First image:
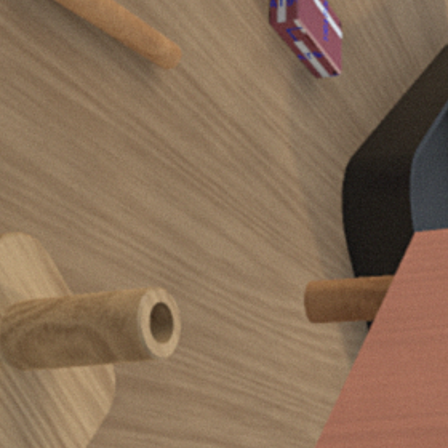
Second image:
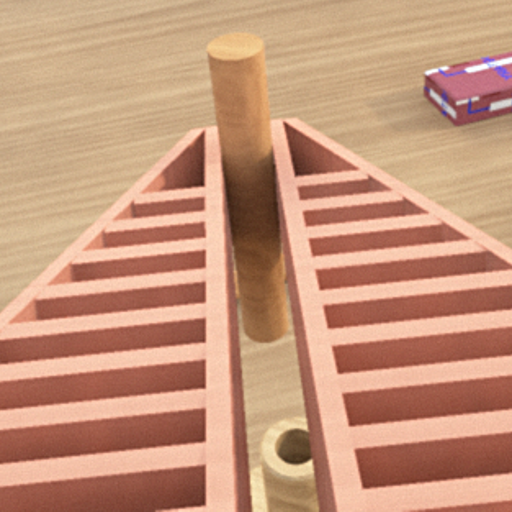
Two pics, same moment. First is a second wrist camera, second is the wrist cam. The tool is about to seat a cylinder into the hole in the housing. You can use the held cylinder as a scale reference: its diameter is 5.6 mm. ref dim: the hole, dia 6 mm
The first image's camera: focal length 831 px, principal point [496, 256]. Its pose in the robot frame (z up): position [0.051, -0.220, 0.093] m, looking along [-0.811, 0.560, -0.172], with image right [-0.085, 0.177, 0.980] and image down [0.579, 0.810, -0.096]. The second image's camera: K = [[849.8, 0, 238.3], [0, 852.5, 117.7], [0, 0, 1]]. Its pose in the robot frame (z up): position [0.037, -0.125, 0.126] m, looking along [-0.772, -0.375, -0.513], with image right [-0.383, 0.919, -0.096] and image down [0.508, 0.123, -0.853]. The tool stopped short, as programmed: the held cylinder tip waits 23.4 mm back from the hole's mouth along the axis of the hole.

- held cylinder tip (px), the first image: [312, 302]
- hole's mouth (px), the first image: [161, 323]
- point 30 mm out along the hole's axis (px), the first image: [366, 304]
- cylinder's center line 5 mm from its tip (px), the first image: [348, 300]
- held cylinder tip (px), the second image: [265, 325]
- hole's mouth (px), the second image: [296, 446]
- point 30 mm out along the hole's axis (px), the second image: [281, 282]
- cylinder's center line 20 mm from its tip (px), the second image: [252, 199]
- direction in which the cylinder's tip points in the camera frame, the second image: [0.09, 0.84, 0.54]
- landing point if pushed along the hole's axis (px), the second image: [279, 449]
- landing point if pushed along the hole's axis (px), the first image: [152, 316]
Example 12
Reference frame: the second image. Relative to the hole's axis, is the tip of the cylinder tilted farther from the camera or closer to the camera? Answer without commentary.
farther
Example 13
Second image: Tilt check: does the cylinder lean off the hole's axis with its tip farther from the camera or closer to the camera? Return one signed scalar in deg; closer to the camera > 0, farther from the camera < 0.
-2
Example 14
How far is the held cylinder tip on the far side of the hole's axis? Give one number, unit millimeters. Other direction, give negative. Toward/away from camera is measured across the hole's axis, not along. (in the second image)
-0.2
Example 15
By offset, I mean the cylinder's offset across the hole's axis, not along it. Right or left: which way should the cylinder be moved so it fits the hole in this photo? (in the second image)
right
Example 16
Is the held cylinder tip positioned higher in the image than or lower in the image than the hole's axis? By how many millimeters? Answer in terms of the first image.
1.0 mm higher
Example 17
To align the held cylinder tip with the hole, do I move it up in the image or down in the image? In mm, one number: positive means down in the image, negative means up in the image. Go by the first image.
+1.0
